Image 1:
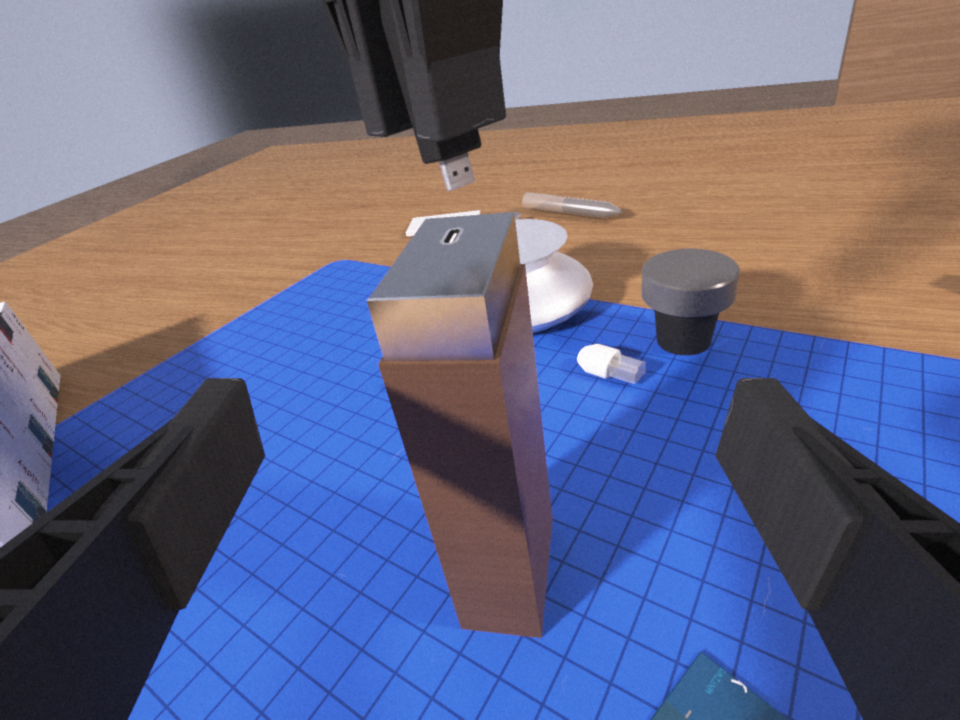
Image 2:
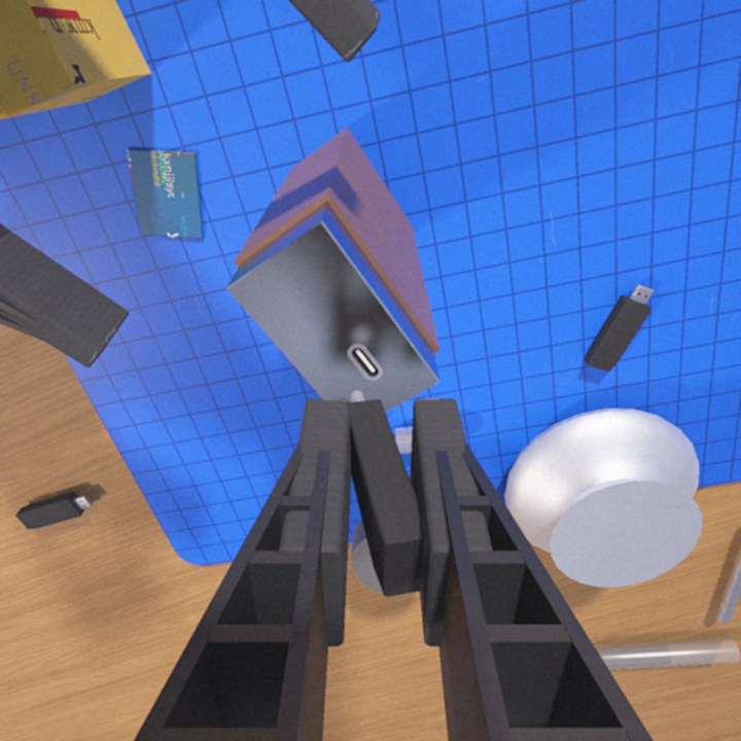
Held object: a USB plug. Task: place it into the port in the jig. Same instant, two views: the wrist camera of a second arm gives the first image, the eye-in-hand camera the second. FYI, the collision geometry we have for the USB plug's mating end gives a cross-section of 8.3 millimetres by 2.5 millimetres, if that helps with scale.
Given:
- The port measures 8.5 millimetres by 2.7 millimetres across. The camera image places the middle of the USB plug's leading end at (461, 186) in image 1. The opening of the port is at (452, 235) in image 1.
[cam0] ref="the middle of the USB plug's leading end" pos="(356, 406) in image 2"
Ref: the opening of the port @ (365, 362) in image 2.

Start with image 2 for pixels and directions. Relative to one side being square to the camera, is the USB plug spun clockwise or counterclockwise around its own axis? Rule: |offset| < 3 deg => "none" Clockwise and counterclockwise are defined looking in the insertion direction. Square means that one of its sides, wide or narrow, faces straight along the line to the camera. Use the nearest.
Clockwise
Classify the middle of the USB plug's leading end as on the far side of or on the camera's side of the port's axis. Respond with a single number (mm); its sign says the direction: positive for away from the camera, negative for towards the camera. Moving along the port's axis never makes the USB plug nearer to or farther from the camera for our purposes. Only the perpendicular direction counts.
4.2
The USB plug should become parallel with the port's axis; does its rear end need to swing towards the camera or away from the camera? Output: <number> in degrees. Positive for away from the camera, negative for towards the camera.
-1
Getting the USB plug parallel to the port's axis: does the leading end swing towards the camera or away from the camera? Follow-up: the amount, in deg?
Away, 1 deg
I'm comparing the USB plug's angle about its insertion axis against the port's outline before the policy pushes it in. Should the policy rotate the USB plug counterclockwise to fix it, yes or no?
Yes.
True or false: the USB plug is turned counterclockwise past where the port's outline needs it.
False
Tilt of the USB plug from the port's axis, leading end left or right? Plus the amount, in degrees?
Left, 11 deg
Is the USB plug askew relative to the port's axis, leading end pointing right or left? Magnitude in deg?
Left, 11 deg
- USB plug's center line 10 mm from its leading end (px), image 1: (449, 142)
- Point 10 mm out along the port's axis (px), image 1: (444, 196)
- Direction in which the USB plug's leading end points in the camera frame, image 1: [0.25, 0.88, 0.41]
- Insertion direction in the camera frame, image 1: [0.14, 0.82, 0.56]
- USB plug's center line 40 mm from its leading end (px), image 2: (401, 558)
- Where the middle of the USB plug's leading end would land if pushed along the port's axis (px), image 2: (357, 378)
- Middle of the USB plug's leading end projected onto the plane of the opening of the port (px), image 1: (468, 231)
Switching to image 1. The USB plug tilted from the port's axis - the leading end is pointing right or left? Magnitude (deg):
Right, 6 deg
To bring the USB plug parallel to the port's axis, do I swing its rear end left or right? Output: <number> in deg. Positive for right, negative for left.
6
